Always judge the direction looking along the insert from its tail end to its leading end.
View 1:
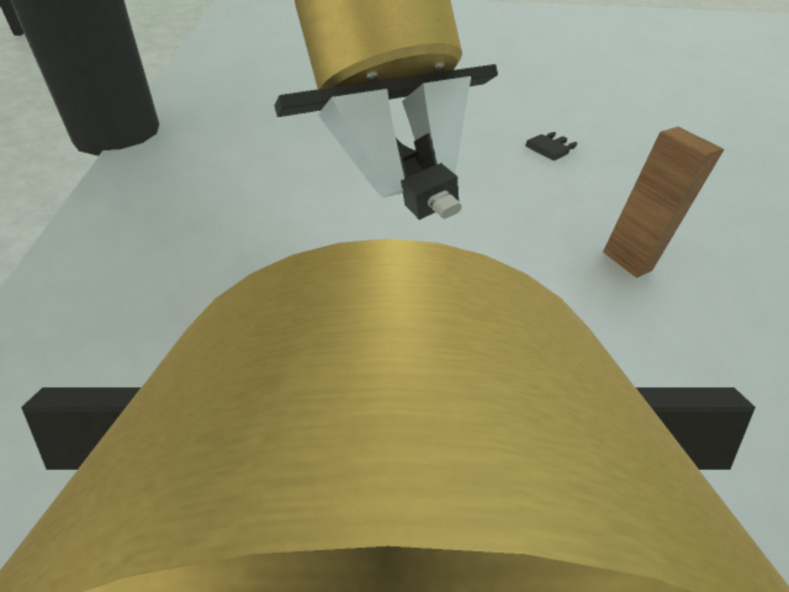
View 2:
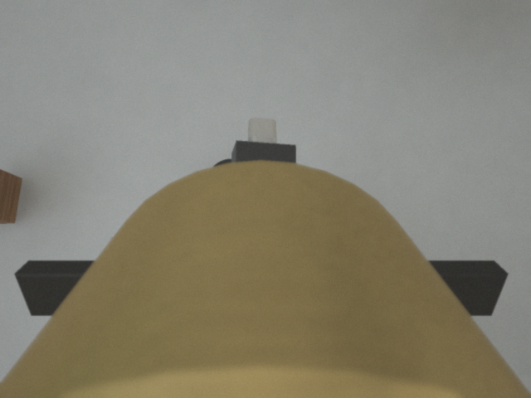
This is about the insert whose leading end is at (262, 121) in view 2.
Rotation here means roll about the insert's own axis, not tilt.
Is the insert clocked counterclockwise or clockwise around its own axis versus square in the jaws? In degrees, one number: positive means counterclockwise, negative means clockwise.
-11.9
